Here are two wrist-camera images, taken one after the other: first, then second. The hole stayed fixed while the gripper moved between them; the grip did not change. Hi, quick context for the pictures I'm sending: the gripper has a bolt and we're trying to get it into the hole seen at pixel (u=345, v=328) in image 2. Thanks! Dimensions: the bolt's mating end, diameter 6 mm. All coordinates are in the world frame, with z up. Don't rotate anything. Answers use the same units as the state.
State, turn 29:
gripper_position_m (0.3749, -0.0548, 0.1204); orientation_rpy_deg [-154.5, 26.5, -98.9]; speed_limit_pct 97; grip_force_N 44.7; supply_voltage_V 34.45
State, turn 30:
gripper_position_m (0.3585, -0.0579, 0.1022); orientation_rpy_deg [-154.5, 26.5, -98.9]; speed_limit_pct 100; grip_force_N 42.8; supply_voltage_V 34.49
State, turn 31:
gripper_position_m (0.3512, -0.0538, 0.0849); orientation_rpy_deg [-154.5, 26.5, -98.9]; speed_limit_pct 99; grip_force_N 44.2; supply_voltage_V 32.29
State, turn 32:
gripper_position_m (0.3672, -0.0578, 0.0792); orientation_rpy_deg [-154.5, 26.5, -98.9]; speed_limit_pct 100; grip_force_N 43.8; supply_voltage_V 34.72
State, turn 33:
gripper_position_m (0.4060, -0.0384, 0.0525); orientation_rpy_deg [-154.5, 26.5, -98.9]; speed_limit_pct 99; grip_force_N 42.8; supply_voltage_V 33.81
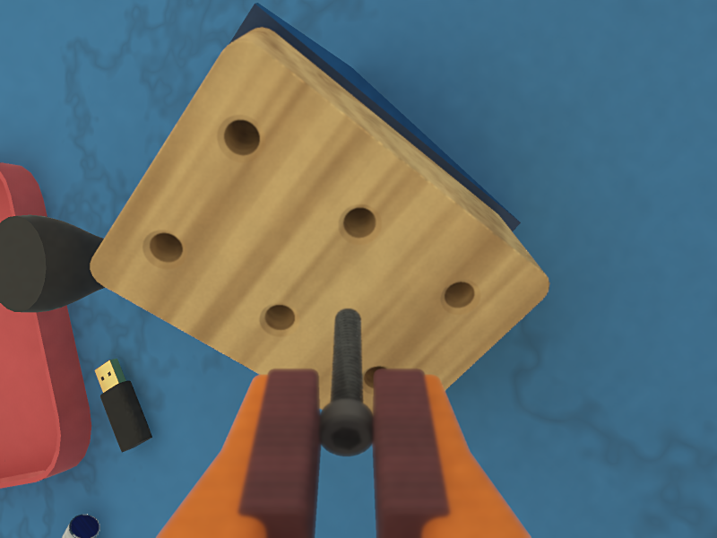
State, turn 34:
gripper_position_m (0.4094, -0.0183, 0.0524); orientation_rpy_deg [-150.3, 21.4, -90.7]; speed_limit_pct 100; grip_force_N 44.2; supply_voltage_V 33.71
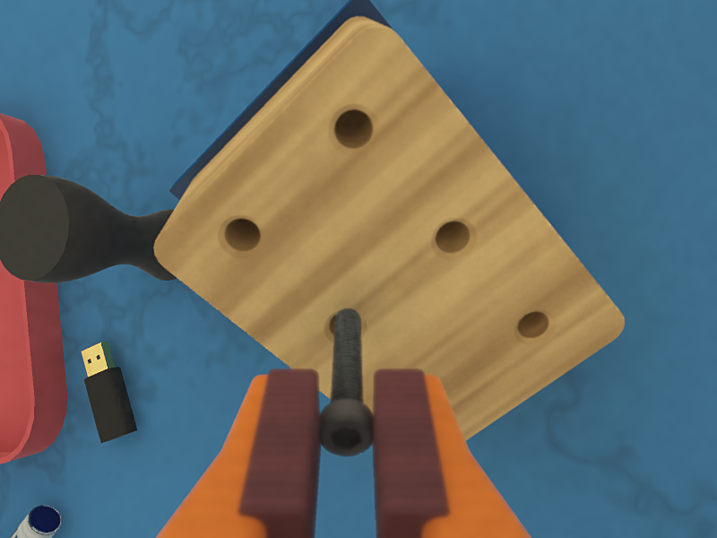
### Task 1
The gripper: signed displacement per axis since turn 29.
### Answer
(0.0345, 0.0365, -0.0680)

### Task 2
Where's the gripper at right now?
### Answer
(0.4094, -0.0183, 0.0524)

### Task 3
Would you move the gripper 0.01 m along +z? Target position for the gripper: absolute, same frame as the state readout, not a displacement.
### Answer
(0.4094, -0.0183, 0.0624)
